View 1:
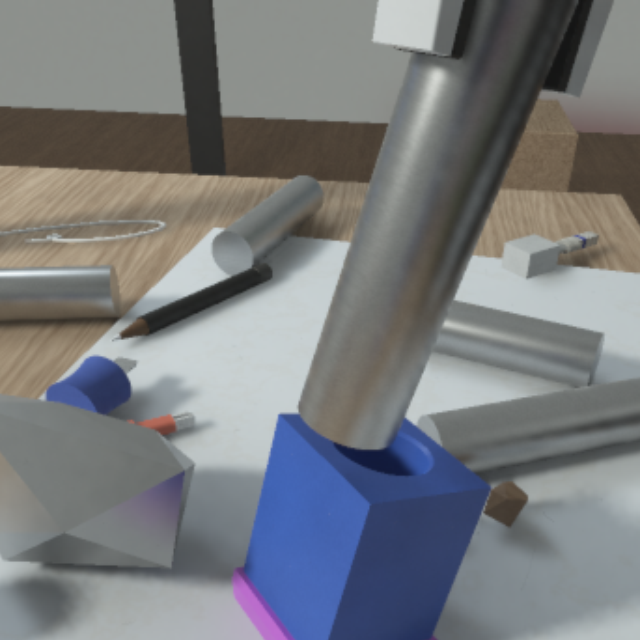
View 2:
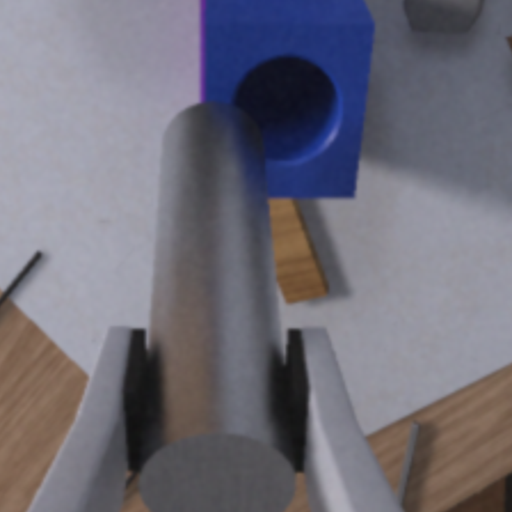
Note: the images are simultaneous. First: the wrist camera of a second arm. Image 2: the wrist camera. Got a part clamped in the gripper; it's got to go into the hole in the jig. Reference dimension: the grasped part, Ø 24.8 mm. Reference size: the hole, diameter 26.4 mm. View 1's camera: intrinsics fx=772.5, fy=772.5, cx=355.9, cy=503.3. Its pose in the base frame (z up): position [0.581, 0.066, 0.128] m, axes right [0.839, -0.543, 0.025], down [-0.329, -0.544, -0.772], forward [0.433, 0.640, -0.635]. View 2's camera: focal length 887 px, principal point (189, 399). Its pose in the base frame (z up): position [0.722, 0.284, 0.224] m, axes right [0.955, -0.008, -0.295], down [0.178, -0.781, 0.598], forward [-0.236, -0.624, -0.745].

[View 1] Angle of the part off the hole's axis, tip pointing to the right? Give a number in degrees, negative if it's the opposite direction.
-4
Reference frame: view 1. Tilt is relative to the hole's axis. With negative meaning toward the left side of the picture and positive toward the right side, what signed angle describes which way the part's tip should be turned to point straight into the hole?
+4°
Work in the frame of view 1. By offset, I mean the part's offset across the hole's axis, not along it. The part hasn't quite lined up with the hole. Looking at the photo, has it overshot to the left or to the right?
It has overshot to the left.
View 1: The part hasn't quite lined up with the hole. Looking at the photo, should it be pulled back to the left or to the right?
It should be pulled back to the right.
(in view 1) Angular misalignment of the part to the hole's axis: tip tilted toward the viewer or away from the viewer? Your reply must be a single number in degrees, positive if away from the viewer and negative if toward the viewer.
+4
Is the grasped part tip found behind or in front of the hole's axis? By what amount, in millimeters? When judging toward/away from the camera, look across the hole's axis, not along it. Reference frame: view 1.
in front, 16 mm
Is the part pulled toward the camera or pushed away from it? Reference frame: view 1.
pulled
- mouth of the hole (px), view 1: (382, 447)
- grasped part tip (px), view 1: (347, 419)
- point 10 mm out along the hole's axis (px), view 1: (393, 414)
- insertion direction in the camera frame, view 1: [-0.25, 0.83, 0.49]
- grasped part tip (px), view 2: (212, 150)
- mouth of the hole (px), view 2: (285, 112)
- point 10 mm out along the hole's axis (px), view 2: (288, 128)
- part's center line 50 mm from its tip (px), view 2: (214, 273)
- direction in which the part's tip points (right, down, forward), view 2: [0.01, -0.70, 0.72]
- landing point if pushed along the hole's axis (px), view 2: (212, 130)
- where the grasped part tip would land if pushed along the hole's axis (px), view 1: (335, 462)
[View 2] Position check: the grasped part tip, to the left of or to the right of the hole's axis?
left
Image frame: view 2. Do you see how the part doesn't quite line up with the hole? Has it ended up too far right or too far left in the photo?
It's ended up too far left.
